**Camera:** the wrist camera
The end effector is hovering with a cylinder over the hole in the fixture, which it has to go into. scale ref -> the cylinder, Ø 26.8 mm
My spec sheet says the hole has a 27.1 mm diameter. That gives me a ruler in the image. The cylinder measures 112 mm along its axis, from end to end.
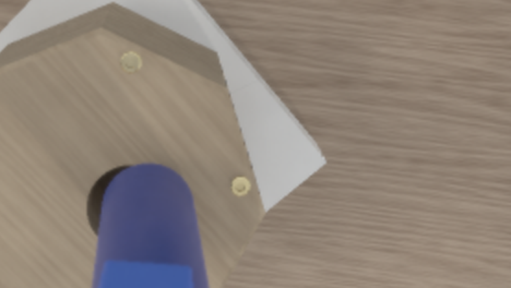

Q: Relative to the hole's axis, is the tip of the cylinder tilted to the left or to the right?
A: Left

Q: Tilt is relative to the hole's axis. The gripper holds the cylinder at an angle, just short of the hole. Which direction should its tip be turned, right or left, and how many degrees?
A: Right, 2 degrees

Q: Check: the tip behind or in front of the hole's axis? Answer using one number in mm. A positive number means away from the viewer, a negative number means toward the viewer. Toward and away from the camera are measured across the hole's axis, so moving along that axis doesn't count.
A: -3

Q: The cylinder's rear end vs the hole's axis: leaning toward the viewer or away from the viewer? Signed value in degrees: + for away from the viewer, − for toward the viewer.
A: -1

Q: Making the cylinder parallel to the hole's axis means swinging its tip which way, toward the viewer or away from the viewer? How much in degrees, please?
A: 1° toward

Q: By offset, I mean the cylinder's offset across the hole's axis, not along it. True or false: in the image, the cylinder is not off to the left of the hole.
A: True
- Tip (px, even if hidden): (147, 207)
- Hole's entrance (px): (131, 209)
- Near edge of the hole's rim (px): (135, 165)
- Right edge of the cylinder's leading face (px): (188, 210)
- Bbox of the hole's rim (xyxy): [86, 165, 176, 251]
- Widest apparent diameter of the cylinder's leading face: 82 px
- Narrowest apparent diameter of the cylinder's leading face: 79 px
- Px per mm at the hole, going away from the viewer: 3.2
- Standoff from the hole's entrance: 5 mm
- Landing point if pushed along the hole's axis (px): (148, 201)
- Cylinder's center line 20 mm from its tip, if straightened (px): (146, 230)
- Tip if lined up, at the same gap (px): (130, 215)
